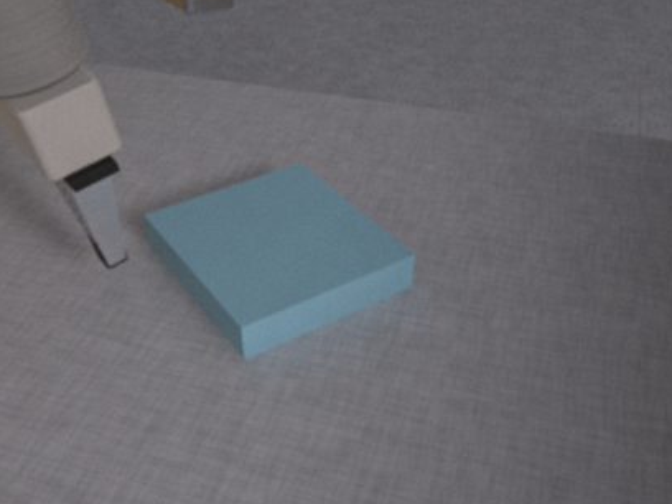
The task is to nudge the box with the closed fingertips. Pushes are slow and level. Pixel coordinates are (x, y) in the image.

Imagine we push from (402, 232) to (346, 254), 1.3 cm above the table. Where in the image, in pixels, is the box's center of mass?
(275, 250)

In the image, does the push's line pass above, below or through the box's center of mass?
Below it

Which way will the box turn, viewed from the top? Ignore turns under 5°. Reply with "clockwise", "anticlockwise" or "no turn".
clockwise
